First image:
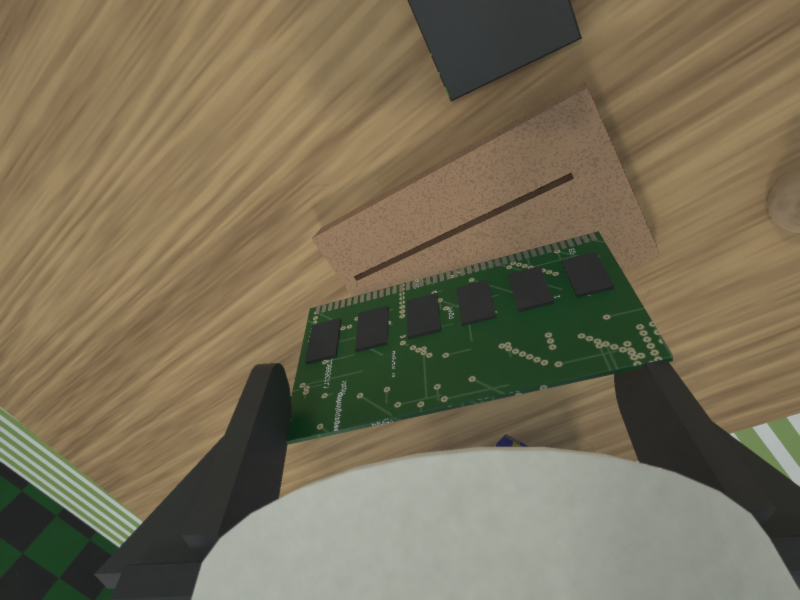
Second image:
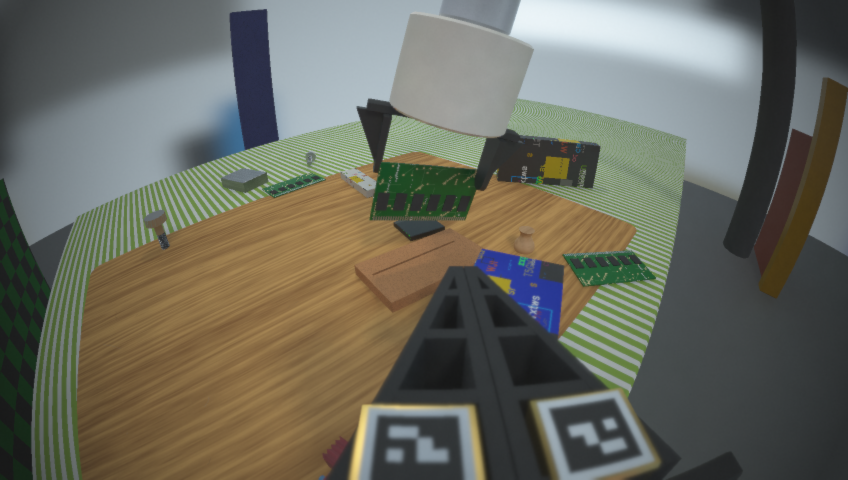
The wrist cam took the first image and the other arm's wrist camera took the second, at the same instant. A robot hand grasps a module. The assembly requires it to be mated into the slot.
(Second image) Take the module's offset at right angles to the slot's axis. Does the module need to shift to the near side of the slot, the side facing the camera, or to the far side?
near
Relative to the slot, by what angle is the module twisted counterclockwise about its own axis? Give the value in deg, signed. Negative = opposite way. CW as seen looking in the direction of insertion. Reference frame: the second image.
-15
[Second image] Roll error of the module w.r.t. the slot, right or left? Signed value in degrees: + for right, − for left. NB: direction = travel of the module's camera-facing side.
-15
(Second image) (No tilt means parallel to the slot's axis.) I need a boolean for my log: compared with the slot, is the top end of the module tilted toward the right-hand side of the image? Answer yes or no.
yes
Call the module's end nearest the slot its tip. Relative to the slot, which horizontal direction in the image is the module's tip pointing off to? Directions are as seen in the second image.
Left
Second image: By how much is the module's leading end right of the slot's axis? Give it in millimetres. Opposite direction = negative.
3.6
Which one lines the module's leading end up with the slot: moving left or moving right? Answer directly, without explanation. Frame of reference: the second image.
left
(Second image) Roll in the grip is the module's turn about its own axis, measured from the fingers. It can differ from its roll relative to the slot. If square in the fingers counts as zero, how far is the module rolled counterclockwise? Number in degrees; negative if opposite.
14
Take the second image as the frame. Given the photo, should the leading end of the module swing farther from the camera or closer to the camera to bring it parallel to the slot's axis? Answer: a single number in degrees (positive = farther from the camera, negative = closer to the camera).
-5
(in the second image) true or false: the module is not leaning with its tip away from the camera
false
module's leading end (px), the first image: (447, 273)
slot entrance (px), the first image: (452, 232)
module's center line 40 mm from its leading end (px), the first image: (460, 374)
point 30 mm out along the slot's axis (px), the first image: (436, 274)
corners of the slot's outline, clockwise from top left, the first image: (356, 275), (566, 174), (569, 180), (359, 279)
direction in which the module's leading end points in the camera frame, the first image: [-0.01, -0.62, 0.79]
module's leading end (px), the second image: (420, 220)
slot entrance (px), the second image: (416, 256)
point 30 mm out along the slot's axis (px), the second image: (415, 225)
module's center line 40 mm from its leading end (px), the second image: (432, 176)
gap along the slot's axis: 33.6 mm
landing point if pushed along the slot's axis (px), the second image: (420, 254)
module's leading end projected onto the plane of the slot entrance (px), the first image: (463, 226)
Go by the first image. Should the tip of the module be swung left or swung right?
It should be swung right.
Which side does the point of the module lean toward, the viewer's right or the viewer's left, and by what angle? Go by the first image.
The viewer's left, 15°
